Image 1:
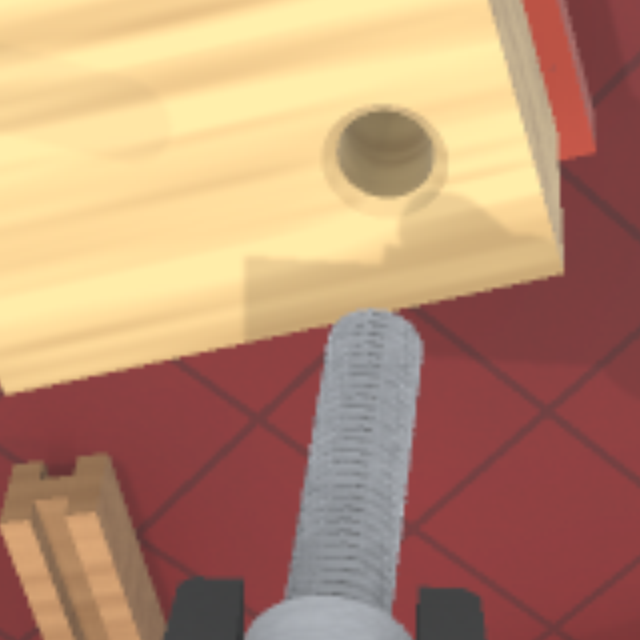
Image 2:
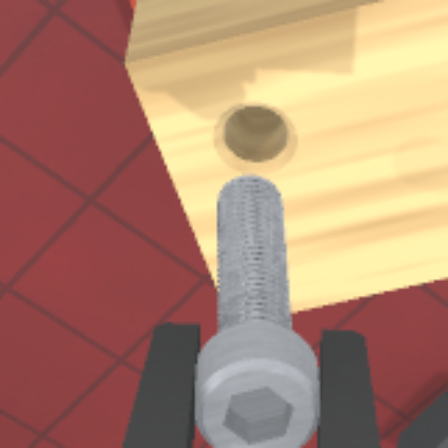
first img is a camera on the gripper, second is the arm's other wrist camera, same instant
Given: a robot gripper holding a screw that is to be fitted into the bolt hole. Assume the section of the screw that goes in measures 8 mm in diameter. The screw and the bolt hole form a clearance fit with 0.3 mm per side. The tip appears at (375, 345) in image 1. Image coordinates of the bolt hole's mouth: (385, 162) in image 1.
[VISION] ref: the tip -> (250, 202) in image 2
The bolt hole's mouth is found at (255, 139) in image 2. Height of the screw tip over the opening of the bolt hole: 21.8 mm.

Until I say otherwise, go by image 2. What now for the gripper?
Swing the screw's rear end 3 deg left and 5 deg away from the camera, pivoting on its tip. Move the screw 4.5 mm away from the camera. Then slide it straight in.
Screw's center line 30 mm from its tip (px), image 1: (338, 603)
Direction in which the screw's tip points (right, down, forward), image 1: [0.01, -0.73, 0.68]
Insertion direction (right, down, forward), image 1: [-0.05, -0.67, 0.74]
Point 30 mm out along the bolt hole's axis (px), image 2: (247, 273)
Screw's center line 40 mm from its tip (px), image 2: (257, 400)
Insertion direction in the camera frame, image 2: [-0.07, -0.65, 0.76]
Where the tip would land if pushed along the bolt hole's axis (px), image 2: (255, 109)
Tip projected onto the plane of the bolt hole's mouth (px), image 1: (384, 207)
